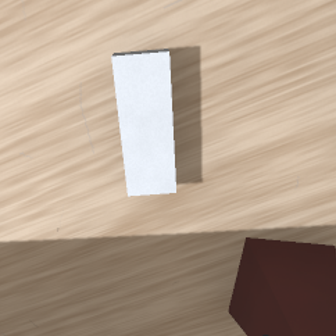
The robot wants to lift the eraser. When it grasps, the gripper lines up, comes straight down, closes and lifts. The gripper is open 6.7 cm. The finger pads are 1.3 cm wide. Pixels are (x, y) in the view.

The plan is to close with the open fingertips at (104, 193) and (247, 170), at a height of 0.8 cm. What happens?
It's held firmly, and lifts cleanly.
